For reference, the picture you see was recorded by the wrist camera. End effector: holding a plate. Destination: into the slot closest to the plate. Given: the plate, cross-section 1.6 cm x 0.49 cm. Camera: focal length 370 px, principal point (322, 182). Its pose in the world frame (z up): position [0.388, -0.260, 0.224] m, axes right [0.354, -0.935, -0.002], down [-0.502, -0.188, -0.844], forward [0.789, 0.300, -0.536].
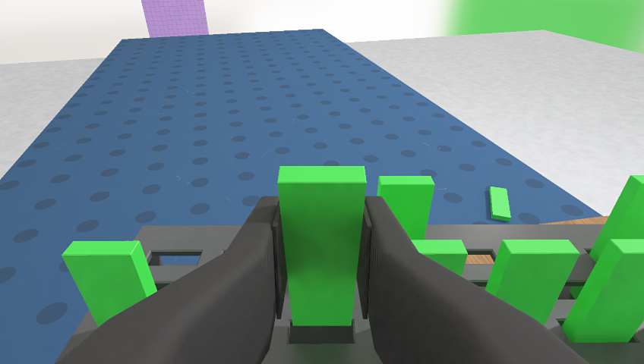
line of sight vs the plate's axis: 28°
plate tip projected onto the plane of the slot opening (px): (322, 326)
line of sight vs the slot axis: 36°
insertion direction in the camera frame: [0.00, 0.84, 0.54]
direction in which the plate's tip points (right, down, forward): [0.00, 0.75, 0.67]

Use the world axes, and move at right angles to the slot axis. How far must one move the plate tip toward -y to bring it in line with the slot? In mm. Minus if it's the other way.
0.3
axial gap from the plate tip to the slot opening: 4.0 mm
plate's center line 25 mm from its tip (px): (322, 264)

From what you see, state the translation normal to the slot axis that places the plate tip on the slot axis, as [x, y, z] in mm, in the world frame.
[-1.4, -0.3, 0.0]
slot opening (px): (321, 331)
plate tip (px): (322, 317)

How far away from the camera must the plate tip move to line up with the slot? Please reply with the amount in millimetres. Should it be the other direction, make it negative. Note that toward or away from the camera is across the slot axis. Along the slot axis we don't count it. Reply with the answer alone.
-1.4

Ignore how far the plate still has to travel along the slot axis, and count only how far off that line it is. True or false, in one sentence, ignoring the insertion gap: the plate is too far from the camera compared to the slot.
True, it is too far from the camera.

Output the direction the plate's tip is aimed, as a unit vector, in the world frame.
[0.15, 0.06, -0.99]

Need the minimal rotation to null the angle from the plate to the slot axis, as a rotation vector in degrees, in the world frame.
[-3, 9, 0]

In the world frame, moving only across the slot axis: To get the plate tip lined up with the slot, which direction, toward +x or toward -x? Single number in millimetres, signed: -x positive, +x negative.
1.4

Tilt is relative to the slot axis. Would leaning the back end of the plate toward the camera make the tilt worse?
Yes
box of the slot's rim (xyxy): [288, 320, 354, 342]
